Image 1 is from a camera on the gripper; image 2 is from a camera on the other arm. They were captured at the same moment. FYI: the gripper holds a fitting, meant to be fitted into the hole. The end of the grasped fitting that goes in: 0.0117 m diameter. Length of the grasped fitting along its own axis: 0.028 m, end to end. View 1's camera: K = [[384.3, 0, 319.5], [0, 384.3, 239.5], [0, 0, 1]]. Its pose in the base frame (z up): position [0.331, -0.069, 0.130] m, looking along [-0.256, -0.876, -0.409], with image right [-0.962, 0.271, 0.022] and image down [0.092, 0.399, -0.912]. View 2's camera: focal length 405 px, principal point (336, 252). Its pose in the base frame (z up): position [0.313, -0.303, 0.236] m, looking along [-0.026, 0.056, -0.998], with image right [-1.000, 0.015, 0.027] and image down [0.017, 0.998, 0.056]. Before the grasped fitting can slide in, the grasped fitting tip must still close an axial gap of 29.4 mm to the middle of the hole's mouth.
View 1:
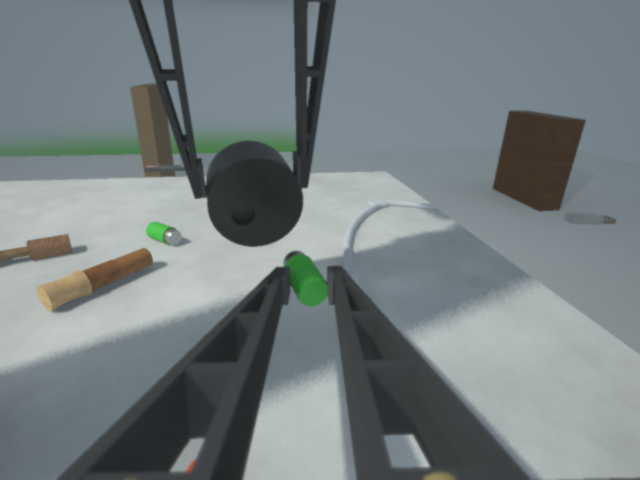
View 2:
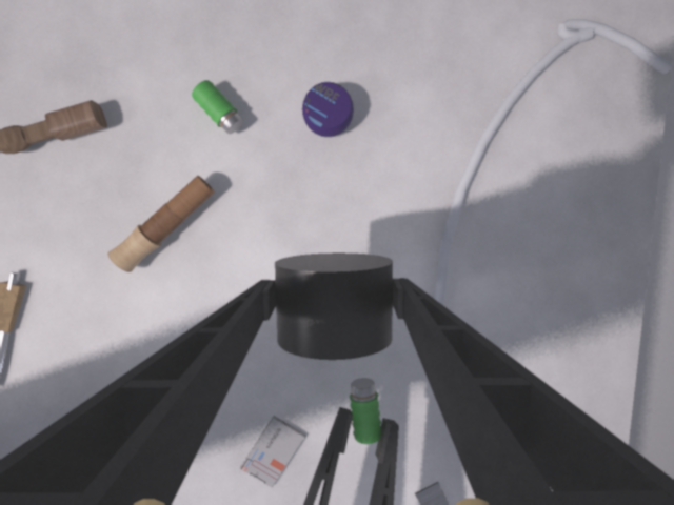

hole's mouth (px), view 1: (243, 215)
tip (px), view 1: (294, 260)
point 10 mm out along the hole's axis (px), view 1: (245, 223)
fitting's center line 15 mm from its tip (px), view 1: (304, 277)
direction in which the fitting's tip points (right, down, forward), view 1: [-0.35, -0.45, 0.82]
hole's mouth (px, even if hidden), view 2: (318, 333)
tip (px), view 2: (362, 382)
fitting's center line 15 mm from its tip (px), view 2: (365, 412)
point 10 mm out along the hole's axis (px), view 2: (318, 355)
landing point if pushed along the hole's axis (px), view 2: (362, 324)
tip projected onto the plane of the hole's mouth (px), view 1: (282, 232)

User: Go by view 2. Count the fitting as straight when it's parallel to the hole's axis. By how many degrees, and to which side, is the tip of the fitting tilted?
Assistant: 5° to the left

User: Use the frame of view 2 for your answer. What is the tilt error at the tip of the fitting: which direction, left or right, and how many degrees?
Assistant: Left, 5°

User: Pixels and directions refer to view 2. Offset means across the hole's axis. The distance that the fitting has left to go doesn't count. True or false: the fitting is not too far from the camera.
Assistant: False

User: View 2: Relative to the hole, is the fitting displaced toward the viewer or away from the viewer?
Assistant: Away from the viewer

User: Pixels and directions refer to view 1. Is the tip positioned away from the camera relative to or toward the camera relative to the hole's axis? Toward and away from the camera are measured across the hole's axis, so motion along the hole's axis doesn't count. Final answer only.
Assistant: away

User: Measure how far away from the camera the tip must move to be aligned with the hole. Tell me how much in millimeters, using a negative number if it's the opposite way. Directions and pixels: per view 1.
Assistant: -17

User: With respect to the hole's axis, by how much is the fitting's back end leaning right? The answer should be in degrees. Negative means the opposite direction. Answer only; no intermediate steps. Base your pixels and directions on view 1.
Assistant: +5
